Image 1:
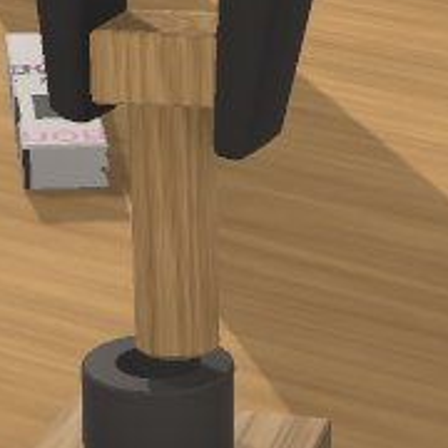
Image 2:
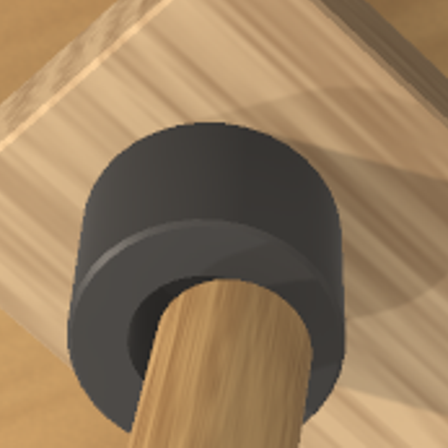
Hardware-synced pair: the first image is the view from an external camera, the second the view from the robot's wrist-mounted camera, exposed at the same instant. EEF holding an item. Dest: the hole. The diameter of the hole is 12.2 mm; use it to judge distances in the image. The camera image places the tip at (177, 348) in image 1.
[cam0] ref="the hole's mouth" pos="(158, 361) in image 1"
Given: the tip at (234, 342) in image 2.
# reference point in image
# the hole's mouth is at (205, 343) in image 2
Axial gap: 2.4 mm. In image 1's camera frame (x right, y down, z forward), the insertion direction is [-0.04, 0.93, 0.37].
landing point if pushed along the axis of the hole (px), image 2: (235, 322)

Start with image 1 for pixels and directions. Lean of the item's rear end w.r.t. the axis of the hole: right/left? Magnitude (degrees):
left, 1°

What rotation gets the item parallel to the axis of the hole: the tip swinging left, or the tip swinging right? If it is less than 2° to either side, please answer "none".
none
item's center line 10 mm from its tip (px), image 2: (218, 423)
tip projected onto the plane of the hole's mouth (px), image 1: (178, 364)
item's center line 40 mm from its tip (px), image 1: (170, 70)

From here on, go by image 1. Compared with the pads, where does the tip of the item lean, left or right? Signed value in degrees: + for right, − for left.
7
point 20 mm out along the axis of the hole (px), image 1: (157, 229)

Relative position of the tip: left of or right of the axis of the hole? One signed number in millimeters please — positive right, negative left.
2.8

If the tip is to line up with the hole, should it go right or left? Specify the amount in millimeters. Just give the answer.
left, 2.8 mm
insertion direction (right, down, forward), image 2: [0.05, -0.35, 0.94]

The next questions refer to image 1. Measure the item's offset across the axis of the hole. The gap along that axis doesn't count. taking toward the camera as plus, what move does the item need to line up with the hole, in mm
-1.0 mm

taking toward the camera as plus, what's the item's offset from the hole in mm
+1.0 mm

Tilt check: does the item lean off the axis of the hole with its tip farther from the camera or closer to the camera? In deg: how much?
closer, 6°

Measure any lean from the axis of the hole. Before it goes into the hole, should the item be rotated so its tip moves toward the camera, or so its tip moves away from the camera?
It should be rotated so its tip moves away from the camera.
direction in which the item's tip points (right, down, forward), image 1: [-0.01, 0.96, 0.28]

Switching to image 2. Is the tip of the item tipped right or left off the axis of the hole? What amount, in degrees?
right, 5°

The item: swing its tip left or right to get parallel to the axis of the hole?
left
